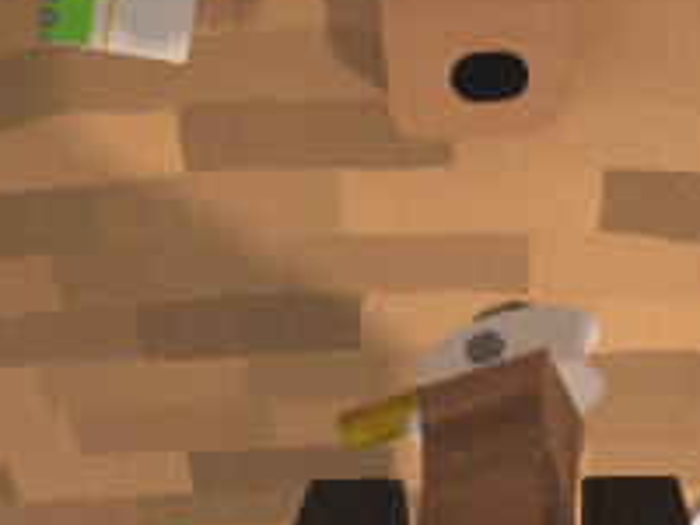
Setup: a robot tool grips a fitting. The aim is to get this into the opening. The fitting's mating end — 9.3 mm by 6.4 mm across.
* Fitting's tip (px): [506, 323]
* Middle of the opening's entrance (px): [489, 77]
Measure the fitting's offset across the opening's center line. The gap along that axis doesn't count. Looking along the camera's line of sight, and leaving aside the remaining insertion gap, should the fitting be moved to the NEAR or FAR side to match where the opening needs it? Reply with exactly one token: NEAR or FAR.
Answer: NEAR
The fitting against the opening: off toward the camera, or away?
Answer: away
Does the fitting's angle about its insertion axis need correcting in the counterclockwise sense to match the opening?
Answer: No.
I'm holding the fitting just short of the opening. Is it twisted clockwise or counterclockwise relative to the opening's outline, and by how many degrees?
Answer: Counterclockwise, 21 degrees.
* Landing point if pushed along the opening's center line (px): [495, 205]
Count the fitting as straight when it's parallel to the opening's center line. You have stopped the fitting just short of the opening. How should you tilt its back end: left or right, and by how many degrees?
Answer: Right, 4°
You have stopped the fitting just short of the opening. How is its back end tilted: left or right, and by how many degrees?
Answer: Left, 4°
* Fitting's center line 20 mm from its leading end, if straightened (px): [515, 434]
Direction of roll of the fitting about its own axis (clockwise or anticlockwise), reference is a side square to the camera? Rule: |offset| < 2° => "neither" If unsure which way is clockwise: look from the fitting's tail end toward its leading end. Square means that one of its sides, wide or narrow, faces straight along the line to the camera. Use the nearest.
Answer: Anticlockwise
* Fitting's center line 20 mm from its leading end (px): [501, 434]
